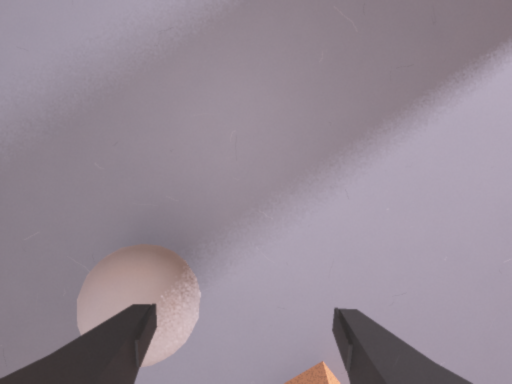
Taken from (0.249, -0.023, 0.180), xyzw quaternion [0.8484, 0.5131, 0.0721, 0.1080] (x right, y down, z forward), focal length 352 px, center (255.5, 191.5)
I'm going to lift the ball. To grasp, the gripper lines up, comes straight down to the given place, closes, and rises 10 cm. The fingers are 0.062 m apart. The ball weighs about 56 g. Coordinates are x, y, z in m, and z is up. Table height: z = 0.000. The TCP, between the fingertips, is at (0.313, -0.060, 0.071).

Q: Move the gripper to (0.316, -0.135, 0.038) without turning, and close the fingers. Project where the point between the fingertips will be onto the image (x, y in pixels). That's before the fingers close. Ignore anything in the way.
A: (105, 345)

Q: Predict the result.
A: A finger hits the ball on the way in.

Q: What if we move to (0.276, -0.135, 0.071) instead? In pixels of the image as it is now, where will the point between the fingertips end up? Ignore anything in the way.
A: (4, 323)

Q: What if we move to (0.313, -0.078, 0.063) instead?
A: (203, 323)
